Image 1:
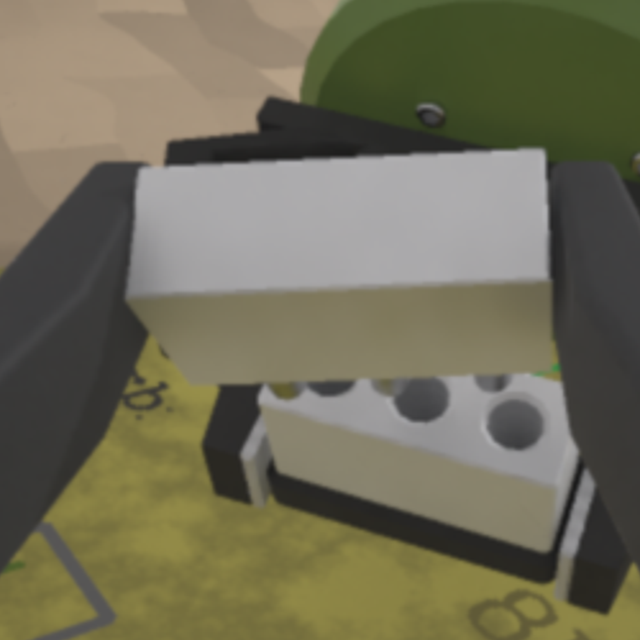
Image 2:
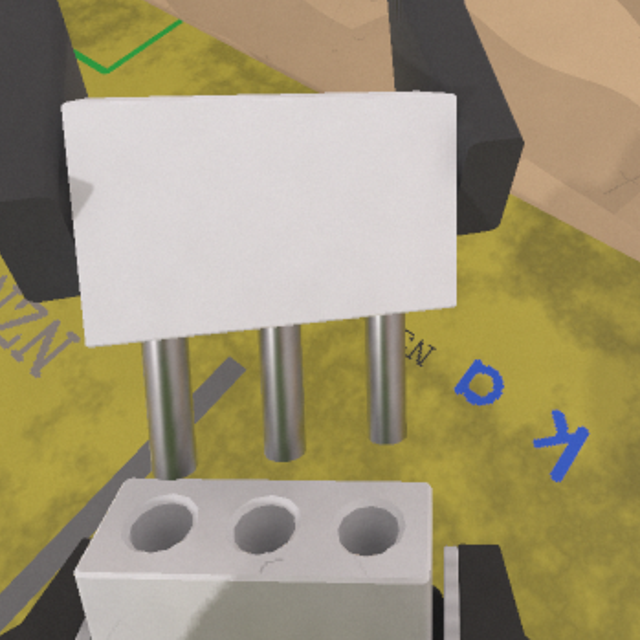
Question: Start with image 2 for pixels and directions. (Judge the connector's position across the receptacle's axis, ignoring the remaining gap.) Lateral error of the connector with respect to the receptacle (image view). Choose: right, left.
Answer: Right
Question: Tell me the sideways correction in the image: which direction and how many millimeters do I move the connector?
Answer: Left, 3 mm
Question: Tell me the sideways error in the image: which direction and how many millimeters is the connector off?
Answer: Right, 3 mm
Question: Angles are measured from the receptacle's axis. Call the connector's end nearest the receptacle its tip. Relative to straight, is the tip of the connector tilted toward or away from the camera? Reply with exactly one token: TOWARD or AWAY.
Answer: TOWARD
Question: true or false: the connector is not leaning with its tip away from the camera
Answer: true
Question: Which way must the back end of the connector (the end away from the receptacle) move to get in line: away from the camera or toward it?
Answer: Toward it
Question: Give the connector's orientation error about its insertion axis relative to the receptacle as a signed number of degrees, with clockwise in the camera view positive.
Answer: -18°
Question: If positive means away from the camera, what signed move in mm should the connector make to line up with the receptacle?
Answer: -2 mm
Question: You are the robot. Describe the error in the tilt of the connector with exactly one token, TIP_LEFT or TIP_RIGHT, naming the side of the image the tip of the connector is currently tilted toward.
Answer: TIP_LEFT
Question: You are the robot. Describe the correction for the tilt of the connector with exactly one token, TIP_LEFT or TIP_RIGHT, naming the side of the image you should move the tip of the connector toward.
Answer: TIP_RIGHT
